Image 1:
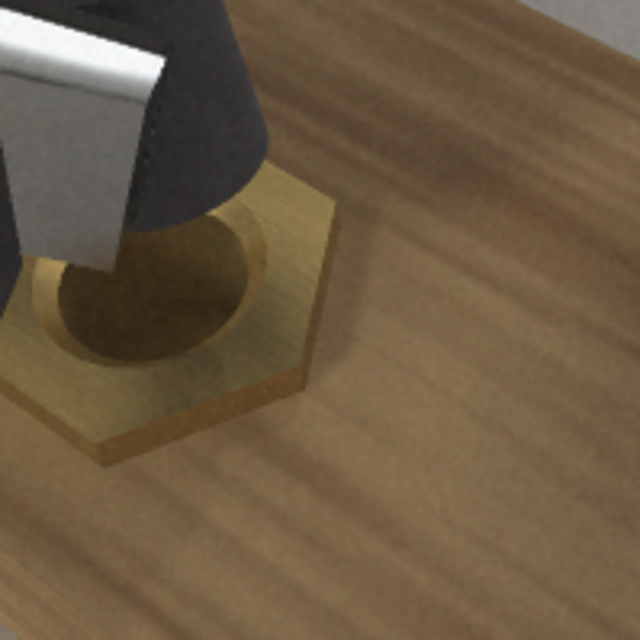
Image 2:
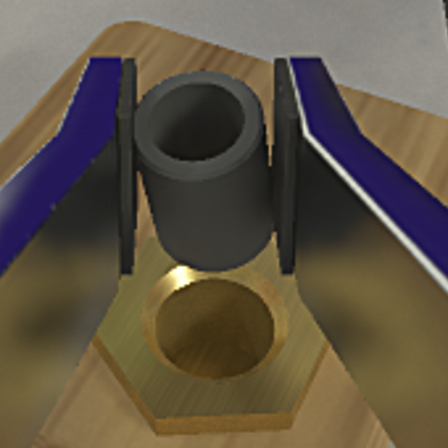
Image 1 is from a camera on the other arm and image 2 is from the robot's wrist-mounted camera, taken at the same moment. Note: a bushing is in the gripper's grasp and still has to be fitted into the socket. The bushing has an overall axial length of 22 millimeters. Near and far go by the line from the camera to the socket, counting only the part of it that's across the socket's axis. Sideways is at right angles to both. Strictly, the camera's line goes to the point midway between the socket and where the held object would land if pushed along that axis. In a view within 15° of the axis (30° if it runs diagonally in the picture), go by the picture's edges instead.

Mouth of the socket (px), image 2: (214, 318)
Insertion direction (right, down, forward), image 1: [0.01, 0.71, 0.71]
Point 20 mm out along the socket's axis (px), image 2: (217, 220)
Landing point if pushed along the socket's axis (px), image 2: (213, 291)
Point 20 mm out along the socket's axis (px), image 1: (105, 119)
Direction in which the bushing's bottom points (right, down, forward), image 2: [0.13, 0.68, 0.72]
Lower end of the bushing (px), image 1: (170, 160)
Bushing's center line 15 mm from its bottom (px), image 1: (111, 14)
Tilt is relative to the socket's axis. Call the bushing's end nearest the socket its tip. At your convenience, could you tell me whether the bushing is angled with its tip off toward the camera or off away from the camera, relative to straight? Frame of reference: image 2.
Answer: Away
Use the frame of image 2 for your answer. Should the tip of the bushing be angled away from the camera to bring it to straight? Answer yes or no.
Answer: no
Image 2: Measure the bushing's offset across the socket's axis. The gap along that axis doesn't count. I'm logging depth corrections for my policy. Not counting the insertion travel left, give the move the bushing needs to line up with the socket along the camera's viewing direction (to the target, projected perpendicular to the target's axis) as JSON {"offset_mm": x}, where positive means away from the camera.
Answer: {"offset_mm": -4.6}
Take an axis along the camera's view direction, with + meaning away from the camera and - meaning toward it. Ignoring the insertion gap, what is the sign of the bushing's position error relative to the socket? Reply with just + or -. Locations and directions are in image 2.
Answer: +
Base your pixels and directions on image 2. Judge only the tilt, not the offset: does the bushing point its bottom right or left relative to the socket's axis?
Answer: Right
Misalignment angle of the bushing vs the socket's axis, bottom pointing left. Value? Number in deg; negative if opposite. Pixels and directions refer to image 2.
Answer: -7
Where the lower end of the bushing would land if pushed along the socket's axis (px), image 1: (200, 273)
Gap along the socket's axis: 15.5 mm
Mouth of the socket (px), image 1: (150, 268)
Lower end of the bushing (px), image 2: (215, 217)
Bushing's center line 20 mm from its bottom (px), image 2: (198, 129)
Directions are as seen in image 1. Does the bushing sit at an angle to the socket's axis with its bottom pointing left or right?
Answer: Right
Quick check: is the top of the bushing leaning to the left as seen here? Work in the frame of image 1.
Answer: Yes.
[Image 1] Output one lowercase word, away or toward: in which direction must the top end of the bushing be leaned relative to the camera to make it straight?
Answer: toward
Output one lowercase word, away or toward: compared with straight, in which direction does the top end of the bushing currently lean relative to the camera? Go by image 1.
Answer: away
